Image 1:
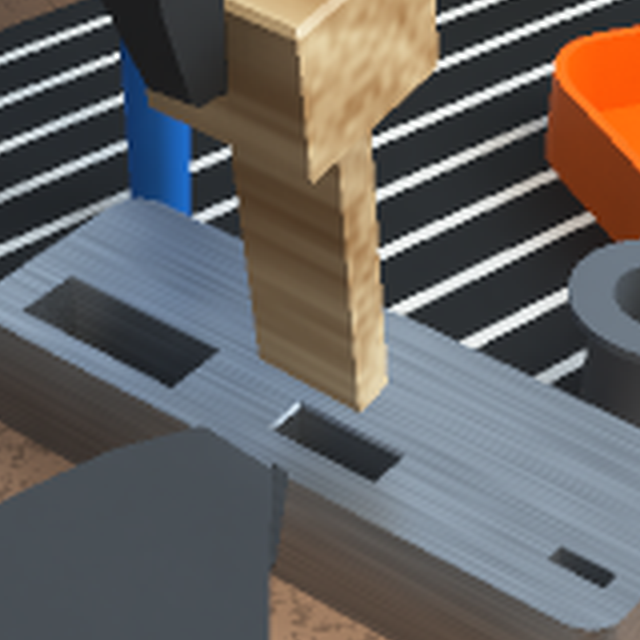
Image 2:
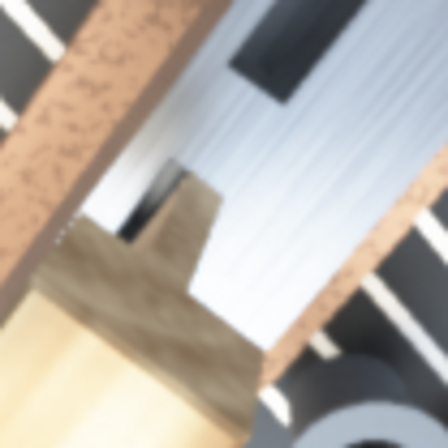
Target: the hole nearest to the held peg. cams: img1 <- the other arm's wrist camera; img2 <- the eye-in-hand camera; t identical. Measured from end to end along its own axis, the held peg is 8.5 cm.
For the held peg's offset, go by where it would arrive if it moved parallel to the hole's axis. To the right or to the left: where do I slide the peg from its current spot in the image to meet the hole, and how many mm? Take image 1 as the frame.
To the right, 2 mm
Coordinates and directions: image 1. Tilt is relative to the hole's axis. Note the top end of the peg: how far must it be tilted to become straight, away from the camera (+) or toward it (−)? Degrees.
10°
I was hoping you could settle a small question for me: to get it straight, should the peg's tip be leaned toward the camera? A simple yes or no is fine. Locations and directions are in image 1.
Yes
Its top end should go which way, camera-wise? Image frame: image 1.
Away from the camera.
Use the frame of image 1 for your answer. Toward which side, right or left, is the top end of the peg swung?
left
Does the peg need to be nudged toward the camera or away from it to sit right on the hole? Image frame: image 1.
Toward it
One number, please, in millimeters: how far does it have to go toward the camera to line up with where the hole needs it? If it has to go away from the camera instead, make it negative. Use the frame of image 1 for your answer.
+3 mm
